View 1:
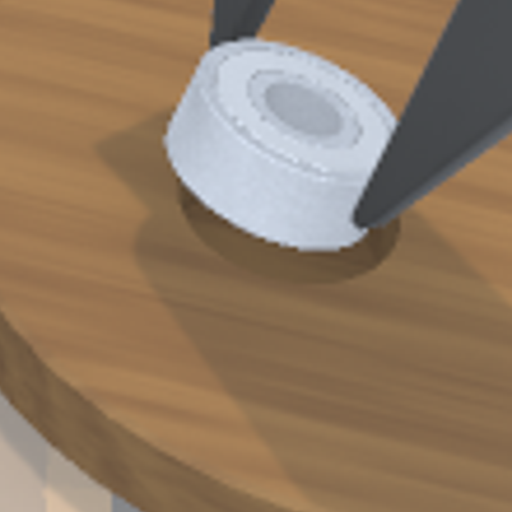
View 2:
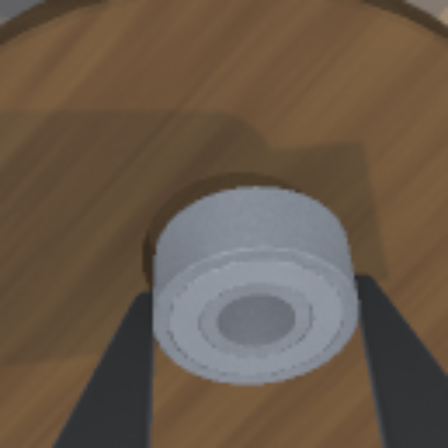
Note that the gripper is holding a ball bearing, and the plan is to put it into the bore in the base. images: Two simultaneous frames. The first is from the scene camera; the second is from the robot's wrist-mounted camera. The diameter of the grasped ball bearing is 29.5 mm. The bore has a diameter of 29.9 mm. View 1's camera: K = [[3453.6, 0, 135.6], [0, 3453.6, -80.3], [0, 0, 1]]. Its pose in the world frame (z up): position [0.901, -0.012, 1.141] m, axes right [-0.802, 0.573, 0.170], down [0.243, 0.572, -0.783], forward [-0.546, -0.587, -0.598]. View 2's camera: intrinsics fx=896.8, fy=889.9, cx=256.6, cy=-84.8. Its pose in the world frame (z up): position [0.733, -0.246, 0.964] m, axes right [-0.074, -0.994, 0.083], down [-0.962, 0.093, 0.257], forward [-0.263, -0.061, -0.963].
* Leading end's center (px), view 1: [269, 175]
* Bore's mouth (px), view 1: [289, 205]
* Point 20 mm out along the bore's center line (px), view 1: [320, 91]
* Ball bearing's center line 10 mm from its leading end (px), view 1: [299, 116]
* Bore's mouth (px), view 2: [236, 255]
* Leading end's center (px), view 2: [252, 257]
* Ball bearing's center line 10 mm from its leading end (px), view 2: [256, 313]
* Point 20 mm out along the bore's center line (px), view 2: [245, 346]
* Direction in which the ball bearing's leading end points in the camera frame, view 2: [-0.06, -0.48, 0.88]
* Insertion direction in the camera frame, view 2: [-0.08, -0.26, 0.96]
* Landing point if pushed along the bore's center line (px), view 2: [249, 239]
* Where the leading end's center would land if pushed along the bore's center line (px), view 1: [263, 200]
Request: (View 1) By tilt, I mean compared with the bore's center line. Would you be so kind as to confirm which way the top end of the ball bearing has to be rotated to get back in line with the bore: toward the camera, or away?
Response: Toward
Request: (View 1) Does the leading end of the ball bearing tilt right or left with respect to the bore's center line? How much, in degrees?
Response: Left, 11 degrees
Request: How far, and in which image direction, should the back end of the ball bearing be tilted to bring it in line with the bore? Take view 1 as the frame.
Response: 11° to the left
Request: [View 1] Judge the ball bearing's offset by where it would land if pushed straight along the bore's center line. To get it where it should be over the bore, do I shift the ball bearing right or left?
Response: right
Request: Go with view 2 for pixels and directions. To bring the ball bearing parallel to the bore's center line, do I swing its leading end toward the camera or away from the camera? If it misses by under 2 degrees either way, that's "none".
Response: Away
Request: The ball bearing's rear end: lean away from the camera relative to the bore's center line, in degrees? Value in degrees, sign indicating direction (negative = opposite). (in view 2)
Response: 13
